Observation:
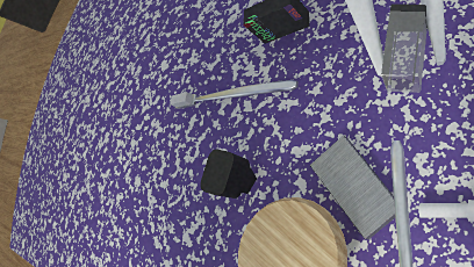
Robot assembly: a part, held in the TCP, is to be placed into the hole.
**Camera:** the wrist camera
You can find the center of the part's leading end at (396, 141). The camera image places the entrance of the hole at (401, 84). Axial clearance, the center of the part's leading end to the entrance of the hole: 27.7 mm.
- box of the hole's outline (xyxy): [389, 78, 413, 90]
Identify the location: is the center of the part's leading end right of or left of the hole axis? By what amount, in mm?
0 mm
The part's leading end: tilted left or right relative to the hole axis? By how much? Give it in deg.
9° left
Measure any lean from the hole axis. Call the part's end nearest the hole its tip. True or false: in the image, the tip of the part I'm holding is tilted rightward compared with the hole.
False
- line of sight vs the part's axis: 74°
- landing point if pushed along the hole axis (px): (402, 88)
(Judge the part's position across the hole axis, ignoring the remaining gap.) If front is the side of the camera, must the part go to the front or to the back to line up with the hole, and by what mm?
To the front, 5 mm.
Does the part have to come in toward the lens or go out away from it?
in
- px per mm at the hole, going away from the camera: 0.8
